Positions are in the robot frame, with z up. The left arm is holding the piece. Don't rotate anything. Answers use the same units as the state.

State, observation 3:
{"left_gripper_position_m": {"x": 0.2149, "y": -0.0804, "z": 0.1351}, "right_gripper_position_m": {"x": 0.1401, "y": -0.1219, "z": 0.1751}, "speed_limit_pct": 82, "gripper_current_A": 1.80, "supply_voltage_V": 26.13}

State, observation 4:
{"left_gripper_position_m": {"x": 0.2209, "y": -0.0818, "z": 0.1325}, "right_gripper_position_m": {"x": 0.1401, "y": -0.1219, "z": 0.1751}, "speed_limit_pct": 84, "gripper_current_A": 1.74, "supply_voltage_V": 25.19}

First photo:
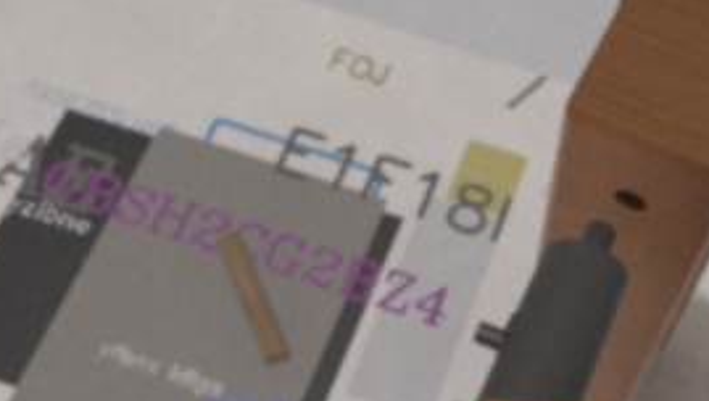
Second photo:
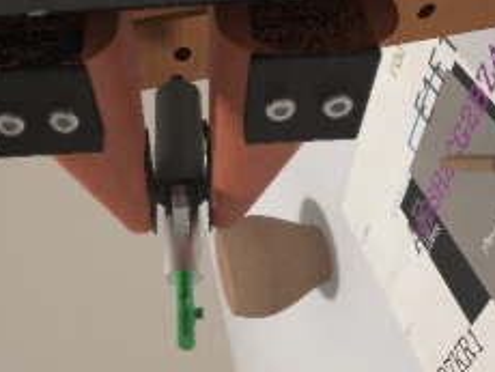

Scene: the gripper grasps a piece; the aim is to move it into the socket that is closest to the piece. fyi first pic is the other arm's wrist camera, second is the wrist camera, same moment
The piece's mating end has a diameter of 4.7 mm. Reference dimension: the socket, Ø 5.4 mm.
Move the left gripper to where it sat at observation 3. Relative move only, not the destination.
{"x": -0.0060, "y": 0.0014, "z": 0.0026}
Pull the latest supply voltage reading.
25.19 V
